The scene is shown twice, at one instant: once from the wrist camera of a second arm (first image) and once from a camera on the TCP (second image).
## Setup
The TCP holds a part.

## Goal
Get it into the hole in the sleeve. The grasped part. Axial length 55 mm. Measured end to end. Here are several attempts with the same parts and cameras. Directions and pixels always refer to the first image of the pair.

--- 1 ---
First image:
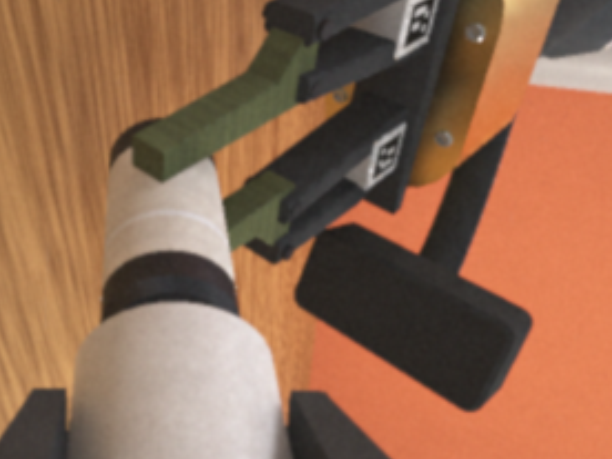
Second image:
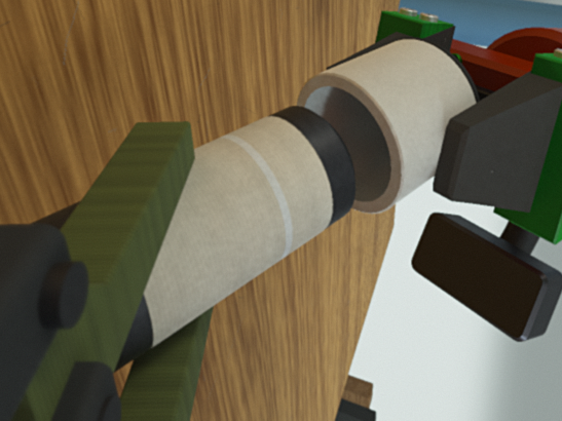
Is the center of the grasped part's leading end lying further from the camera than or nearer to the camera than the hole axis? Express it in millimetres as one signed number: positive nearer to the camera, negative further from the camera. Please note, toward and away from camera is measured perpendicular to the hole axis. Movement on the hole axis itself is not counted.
0.0

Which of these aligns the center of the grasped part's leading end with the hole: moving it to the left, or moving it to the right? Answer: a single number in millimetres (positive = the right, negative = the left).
0.0

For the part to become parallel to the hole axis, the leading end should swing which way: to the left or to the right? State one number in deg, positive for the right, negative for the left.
0

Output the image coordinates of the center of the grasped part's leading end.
(170, 335)

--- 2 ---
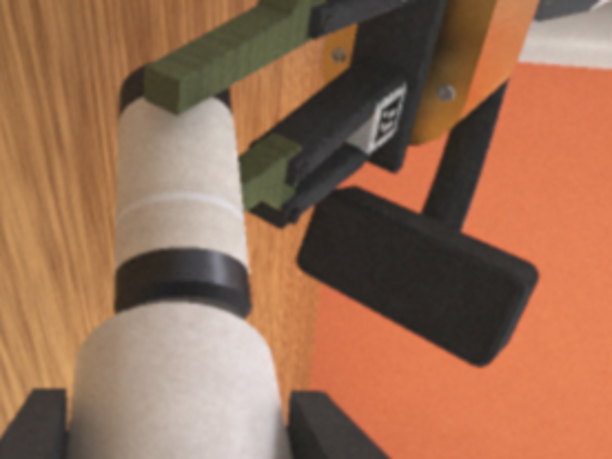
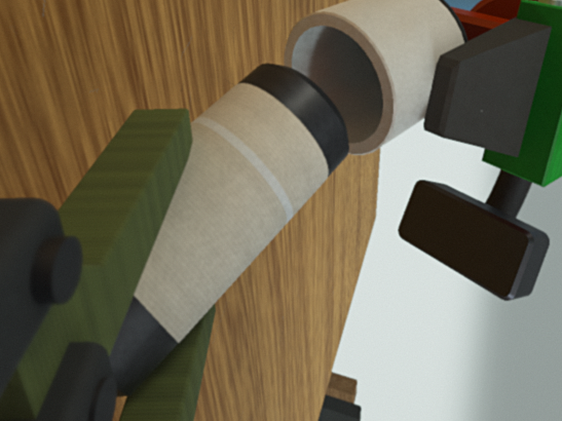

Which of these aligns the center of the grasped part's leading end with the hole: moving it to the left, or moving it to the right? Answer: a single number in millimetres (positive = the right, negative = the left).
-2.3

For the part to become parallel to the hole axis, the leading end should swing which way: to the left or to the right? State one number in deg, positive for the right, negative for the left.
2

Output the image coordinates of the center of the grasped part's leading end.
(182, 321)

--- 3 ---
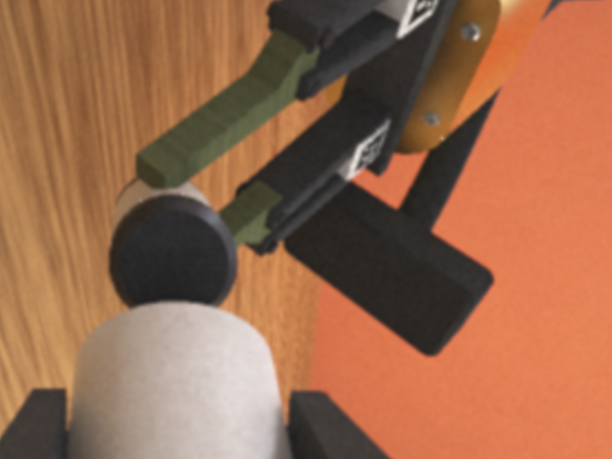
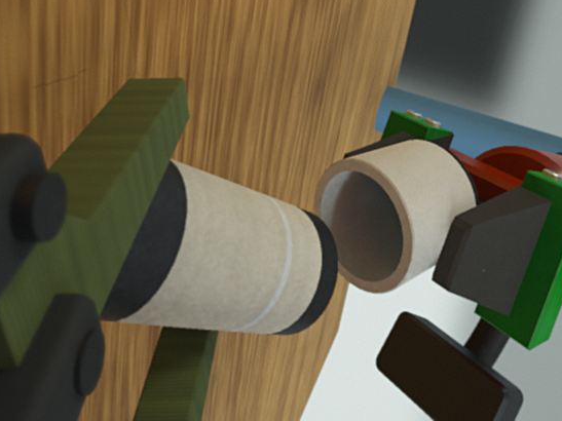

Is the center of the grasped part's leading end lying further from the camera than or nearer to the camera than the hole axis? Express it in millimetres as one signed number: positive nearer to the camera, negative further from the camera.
3.4

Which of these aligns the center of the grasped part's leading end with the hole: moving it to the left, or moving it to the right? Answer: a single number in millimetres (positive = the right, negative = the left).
-1.3

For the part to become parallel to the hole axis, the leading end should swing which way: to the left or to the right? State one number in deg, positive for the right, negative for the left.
-3

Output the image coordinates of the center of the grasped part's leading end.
(173, 265)

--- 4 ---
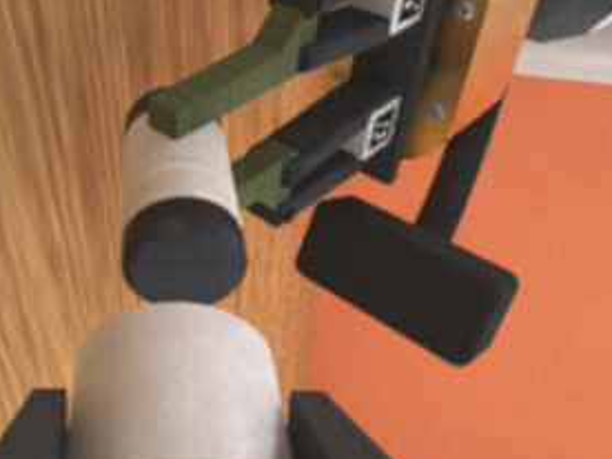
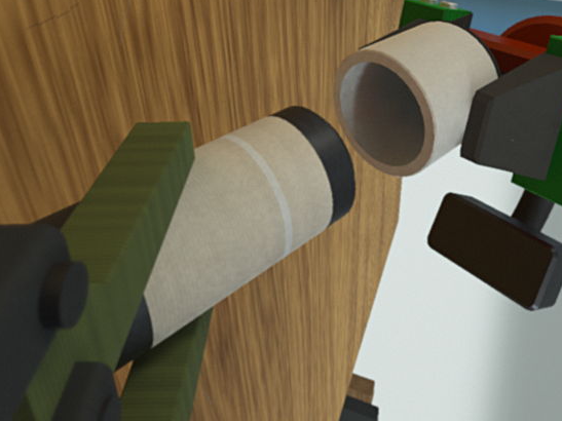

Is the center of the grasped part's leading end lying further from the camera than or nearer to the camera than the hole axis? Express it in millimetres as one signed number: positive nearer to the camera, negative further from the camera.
-0.7

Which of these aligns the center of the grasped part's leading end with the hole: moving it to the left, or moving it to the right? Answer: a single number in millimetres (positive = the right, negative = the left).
-3.4

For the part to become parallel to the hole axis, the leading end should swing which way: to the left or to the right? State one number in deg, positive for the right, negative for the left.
0

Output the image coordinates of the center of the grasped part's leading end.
(184, 272)
